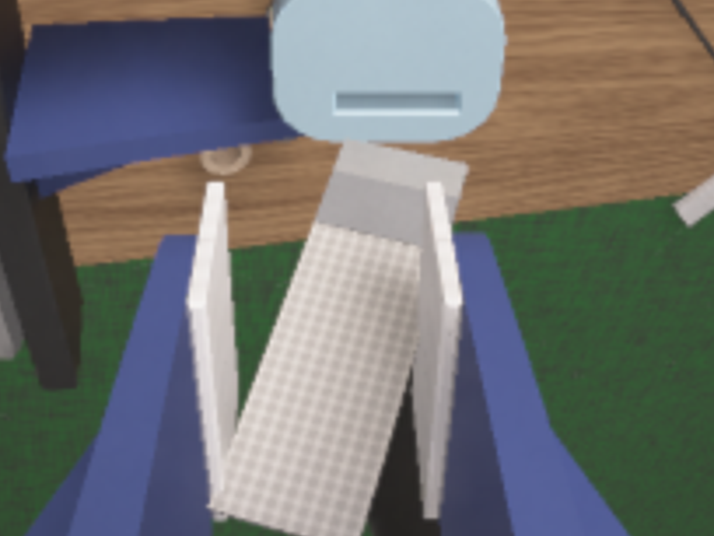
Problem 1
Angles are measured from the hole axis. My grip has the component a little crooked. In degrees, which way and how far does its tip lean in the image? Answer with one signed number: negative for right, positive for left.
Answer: -19°

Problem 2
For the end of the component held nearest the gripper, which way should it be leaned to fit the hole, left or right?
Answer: right

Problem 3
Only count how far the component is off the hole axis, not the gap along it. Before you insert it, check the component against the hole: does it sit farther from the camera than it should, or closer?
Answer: Closer

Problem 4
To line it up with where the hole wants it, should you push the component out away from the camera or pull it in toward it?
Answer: Push out

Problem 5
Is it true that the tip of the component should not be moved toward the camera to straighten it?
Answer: Yes
